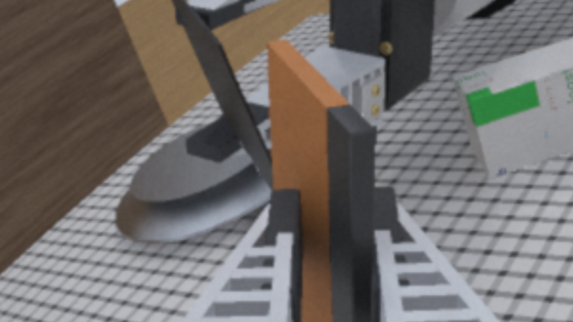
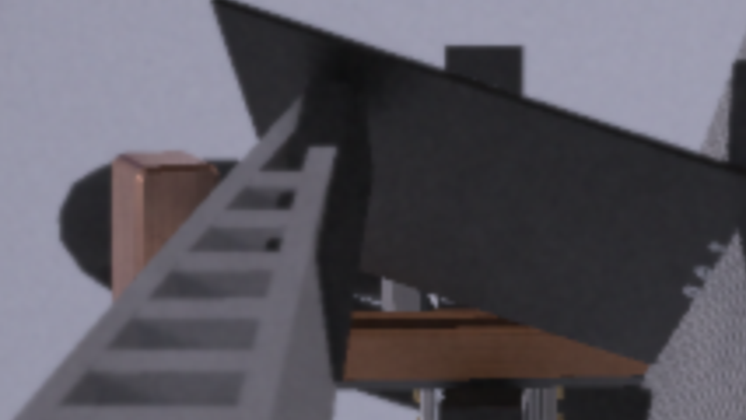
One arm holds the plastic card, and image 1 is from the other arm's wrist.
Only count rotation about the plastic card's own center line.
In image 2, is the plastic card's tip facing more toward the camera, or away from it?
away
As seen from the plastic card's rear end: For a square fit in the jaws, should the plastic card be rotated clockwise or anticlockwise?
anticlockwise
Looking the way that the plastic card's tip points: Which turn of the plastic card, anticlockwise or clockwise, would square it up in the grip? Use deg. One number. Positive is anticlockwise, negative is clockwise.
+19
